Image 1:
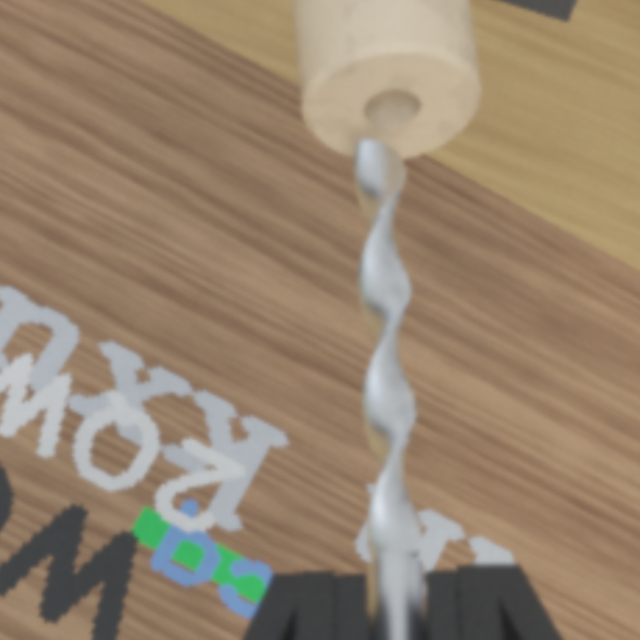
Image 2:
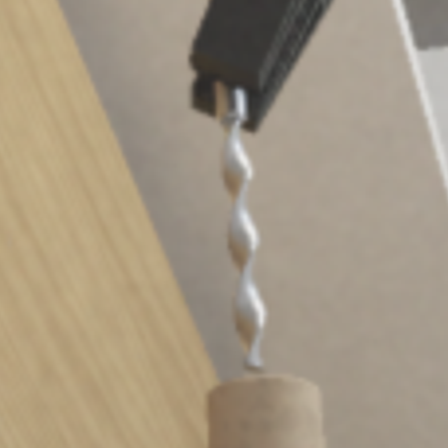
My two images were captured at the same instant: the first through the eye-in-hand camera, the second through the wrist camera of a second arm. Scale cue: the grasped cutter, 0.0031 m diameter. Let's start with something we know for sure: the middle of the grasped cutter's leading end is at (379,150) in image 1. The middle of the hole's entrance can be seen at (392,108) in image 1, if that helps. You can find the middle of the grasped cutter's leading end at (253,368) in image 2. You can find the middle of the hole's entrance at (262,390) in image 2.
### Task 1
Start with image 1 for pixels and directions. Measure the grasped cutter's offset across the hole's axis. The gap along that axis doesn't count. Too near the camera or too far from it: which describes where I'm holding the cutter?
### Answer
Too far from it.
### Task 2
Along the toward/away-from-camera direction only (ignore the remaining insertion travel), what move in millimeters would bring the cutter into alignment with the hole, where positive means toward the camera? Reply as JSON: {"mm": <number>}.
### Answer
{"mm": 0.6}
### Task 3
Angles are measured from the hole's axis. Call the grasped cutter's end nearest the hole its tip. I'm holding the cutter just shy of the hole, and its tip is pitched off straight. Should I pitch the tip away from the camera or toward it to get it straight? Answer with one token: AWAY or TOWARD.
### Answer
AWAY
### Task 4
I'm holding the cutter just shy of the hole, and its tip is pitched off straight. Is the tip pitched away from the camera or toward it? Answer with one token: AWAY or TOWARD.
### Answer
TOWARD
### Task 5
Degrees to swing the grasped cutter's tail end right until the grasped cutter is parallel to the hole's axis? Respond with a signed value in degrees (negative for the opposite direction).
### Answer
3
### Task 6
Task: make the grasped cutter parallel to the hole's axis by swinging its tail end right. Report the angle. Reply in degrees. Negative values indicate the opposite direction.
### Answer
3
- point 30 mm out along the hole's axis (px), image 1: (443,565)
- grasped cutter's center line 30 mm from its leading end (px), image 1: (397,620)
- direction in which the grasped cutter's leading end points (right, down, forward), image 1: [-0.03, -0.95, 0.30]
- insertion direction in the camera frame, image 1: [-0.08, -0.94, 0.33]
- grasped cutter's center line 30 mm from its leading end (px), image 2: (228,92)
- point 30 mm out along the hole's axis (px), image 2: (245,100)
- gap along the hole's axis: 2.3 mm
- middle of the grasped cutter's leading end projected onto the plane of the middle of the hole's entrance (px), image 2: (255,394)
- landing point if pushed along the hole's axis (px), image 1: (375,117)
